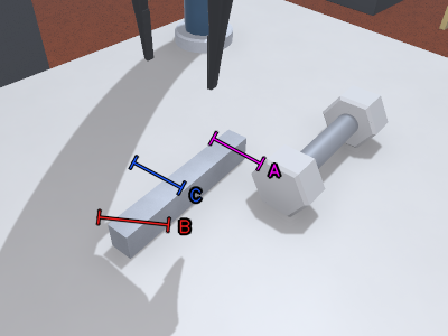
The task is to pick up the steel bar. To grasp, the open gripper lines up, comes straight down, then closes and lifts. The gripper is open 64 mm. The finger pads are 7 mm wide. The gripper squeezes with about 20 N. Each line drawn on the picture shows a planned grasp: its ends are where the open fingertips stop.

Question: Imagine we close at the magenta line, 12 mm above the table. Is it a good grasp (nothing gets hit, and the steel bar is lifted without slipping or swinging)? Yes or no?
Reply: No
